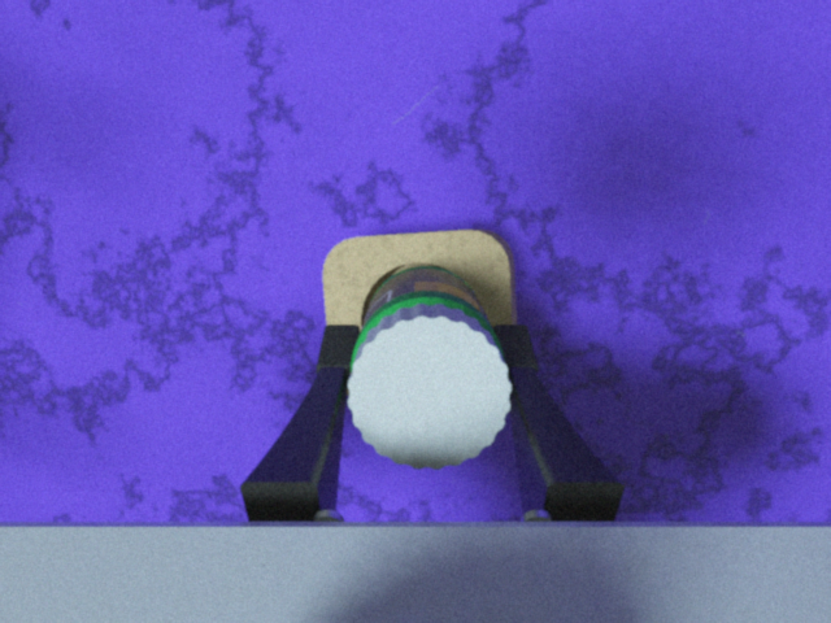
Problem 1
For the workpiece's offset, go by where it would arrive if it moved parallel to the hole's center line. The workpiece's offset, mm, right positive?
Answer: 2.6 mm

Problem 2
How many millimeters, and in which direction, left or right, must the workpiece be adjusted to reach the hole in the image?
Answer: 2.6 mm, left

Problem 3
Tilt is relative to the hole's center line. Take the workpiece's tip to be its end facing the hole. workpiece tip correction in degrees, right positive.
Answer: 12.2

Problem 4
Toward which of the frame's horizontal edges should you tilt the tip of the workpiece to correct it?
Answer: Toward the bottom edge

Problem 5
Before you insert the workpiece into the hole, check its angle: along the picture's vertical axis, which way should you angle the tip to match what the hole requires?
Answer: Down

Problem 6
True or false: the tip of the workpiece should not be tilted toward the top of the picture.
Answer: True

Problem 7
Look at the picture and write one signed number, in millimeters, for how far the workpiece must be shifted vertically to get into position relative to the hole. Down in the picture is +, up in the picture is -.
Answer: +1.6 mm

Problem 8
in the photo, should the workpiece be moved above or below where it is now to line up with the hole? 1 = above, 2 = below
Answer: 2
